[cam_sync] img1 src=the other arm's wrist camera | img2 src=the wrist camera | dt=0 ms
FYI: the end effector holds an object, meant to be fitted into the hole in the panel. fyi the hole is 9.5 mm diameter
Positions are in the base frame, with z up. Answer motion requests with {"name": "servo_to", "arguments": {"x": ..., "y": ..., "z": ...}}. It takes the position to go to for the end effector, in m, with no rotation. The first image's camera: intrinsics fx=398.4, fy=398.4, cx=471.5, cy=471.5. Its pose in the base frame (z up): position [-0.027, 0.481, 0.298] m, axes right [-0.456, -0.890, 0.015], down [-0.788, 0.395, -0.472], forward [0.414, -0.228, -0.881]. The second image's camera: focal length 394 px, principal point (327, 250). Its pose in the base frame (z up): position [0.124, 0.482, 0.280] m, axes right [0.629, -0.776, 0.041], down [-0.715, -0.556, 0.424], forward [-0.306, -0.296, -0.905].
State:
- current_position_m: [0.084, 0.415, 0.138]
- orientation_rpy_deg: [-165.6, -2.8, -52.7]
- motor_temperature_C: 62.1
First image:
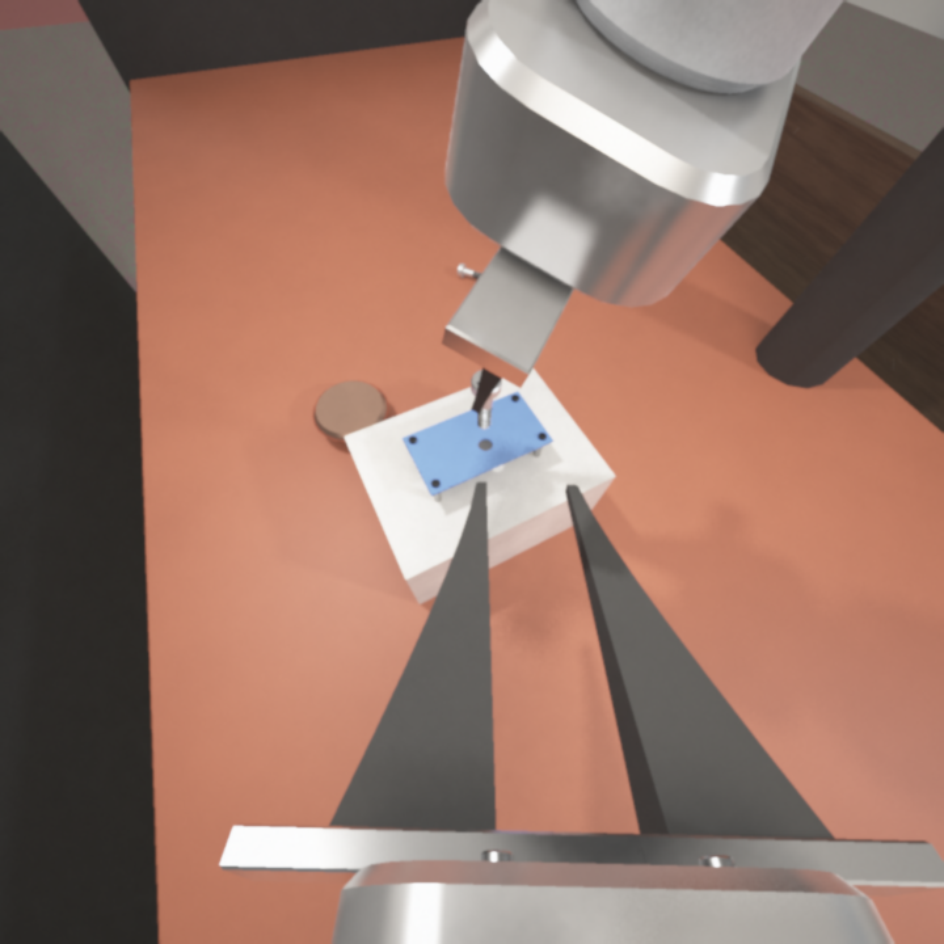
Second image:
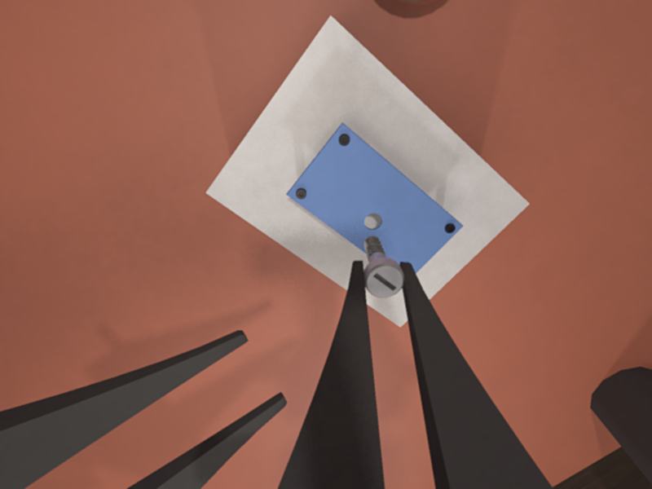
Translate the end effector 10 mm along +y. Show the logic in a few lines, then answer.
Now at [0.084, 0.415, 0.138]
Move by [0.000, 0.010, 0.000]
x: 0.084 + 0.000 = 0.084
y: 0.415 + 0.010 = 0.425
z: 0.138 + 0.000 = 0.138
Final answer: {"name": "servo_to", "arguments": {"x": 0.084, "y": 0.425, "z": 0.138}}
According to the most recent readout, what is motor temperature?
62.1 C
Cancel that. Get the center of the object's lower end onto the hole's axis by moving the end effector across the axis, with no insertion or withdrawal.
{"name": "servo_to", "arguments": {"x": 0.087, "y": 0.411, "z": 0.138}}
